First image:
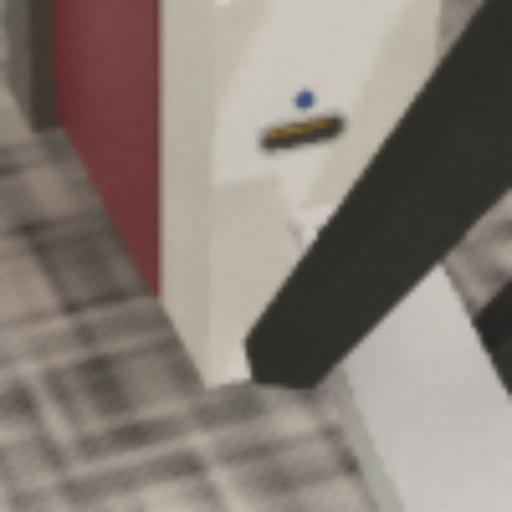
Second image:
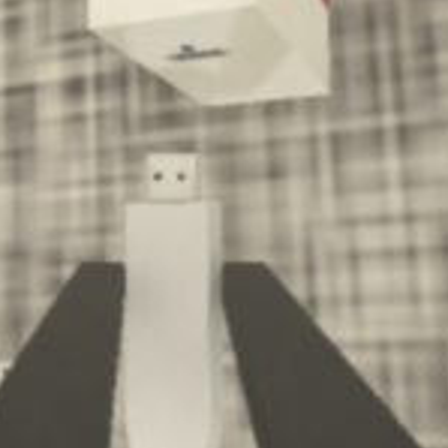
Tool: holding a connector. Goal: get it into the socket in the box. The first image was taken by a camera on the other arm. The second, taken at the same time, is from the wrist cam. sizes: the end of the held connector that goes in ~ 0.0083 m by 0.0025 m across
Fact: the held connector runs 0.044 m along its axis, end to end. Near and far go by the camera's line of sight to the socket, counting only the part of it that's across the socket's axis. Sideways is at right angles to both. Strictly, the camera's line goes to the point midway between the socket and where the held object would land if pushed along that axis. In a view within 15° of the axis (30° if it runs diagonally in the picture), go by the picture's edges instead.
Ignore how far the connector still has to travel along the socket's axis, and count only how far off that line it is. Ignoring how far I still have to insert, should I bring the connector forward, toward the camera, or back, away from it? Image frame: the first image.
I should bring it back.
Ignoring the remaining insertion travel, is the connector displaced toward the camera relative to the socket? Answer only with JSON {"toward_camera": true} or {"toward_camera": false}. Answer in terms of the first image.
{"toward_camera": true}
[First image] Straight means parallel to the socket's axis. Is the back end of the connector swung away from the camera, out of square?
Yes
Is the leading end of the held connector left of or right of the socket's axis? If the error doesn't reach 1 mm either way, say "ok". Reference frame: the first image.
Left
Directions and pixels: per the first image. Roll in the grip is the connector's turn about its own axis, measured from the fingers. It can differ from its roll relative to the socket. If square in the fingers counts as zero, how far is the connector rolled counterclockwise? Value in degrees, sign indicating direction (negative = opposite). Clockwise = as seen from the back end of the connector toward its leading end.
23
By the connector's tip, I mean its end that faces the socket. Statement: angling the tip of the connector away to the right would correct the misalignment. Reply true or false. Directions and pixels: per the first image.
false
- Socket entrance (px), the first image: (302, 133)
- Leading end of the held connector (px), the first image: (329, 212)
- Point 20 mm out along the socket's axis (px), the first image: (381, 255)
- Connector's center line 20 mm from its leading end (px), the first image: (402, 366)
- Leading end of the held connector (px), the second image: (172, 153)
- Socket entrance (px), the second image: (197, 55)
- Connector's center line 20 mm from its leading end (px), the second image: (173, 292)
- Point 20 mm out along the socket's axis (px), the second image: (199, 189)
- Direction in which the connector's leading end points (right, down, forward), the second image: [0.00, -1.00, 0.02]
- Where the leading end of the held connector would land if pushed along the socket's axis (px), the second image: (171, 53)
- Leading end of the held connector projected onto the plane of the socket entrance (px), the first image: (272, 122)
